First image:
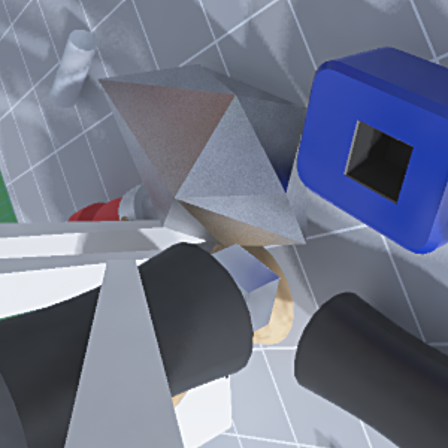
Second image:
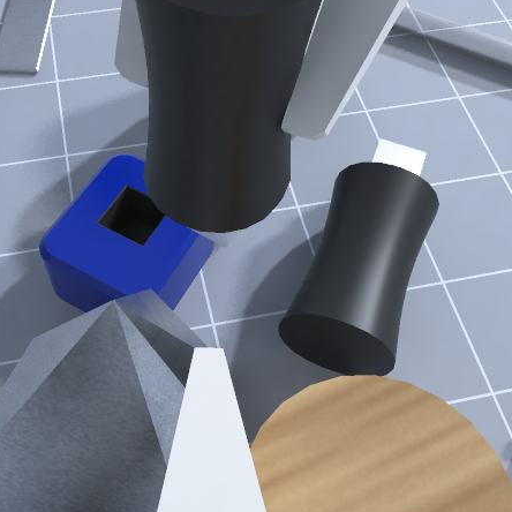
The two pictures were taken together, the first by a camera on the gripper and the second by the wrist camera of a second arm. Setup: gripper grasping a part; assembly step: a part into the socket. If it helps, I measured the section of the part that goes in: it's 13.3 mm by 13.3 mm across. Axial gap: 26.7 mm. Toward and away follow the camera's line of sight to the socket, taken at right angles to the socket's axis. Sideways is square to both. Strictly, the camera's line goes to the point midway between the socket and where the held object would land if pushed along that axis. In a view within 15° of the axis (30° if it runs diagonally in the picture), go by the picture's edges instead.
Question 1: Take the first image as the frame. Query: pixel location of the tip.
[254, 282]
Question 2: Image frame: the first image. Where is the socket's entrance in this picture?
[376, 161]
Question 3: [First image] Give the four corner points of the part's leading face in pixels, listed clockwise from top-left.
[238, 244], [279, 277], [269, 321], [230, 287]
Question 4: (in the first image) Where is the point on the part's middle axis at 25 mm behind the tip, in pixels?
[165, 325]
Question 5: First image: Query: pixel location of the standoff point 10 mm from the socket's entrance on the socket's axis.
[347, 173]
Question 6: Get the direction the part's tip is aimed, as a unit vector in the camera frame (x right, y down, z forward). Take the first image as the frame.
[0.82, -0.24, 0.52]
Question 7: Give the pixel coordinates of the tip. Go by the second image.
[214, 213]
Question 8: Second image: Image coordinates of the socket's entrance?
[134, 214]
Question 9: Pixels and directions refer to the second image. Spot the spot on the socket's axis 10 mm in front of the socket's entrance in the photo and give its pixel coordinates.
[131, 191]
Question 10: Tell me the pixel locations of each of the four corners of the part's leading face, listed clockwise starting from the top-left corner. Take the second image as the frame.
[205, 180], [255, 205], [225, 247], [174, 220]
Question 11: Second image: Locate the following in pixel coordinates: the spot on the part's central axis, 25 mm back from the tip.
[219, 135]
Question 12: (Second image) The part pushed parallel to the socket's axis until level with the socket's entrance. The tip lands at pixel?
[212, 274]
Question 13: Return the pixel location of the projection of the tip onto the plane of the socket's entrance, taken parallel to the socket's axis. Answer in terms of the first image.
[333, 245]
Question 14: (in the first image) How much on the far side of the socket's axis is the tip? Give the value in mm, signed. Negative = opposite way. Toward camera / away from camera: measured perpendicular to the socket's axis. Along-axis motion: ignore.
23
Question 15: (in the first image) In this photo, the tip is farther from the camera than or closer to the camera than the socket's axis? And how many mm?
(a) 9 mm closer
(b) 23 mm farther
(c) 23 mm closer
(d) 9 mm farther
b
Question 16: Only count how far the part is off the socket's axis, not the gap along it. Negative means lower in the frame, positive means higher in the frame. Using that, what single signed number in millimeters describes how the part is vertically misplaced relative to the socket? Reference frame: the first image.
-13 mm
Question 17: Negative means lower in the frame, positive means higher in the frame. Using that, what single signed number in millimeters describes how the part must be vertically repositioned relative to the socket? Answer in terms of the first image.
+13 mm
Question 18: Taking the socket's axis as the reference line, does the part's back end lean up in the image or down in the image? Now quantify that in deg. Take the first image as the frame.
0°
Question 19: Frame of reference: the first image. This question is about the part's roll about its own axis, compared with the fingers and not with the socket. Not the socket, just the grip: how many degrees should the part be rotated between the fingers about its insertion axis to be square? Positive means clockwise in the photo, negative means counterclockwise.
-7°
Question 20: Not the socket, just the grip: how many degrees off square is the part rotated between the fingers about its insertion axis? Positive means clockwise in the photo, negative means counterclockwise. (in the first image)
7°
